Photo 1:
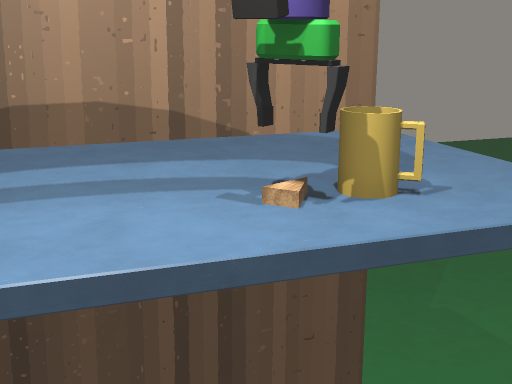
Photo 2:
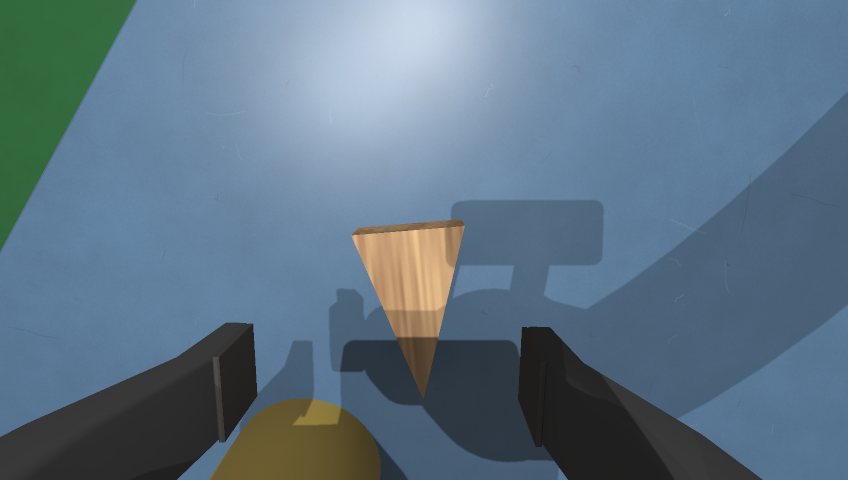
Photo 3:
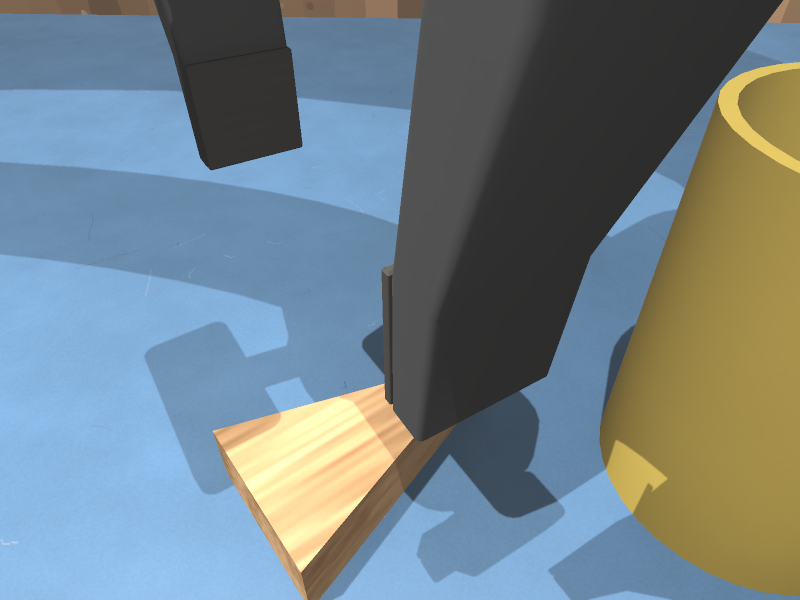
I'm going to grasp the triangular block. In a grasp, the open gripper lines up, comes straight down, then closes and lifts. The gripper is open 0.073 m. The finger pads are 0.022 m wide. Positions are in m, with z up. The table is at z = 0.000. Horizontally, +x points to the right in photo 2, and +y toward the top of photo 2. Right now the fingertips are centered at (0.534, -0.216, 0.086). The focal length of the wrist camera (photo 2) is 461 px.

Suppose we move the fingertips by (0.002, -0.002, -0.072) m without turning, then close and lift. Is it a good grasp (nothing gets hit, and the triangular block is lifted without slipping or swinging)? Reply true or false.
true

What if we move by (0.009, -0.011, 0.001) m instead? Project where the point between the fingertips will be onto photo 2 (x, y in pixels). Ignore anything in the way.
(421, 401)

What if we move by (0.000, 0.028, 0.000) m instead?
(386, 264)
